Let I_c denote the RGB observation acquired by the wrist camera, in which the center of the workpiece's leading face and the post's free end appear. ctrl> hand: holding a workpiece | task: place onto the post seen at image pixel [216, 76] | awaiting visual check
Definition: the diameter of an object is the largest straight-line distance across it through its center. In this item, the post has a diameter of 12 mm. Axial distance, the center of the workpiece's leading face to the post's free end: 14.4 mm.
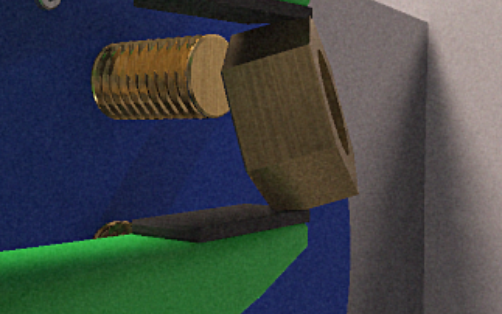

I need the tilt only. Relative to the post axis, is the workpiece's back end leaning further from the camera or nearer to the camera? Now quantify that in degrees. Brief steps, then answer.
If it were straight, the workpiece would be seen about 53° from end-on
It's seen about 79° from end-on
Its back end leans 79 - 53 = 26° further from the camera, so its leading end points nearer to the camera
=> further, 26°
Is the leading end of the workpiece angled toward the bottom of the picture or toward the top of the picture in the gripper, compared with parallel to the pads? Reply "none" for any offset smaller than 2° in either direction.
down
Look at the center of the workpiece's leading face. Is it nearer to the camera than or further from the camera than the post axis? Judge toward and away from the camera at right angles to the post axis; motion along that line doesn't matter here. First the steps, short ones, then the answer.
Leading end at (251, 126), post at (216, 76)
Gap along the axis ≈ 14.4 mm
Pushed straight on, it lands at (163, 126)
Its miss has a component of 53.7 px nearer to the camera
Scale that way ≈ 4.89 px/mm
Offset = 53.7 / 4.89 = 11.0 mm
=> nearer
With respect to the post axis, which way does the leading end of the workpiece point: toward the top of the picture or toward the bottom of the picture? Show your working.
Leading end at (251, 126)
10 mm back along its center line: (331, 102)
If it were straight, that would be at (322, 125)
The difference has a component of 22.0 px toward the top of the picture
At about 8.82 px/mm, that's 22.0 / 8.82 = 2.5 mm
Its back end leans asin(2.5 / 10) = 14° that way, so its leading end points toward the bottom of the picture
=> down
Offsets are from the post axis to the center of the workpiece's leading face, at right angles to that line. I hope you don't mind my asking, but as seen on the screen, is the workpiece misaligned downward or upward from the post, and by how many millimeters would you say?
Downward, 6.5 mm
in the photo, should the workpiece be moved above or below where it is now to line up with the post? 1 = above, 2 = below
1
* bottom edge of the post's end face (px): (217, 117)
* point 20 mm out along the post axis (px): (338, 70)
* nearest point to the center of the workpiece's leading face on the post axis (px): (301, 72)
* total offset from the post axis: 12.7 mm
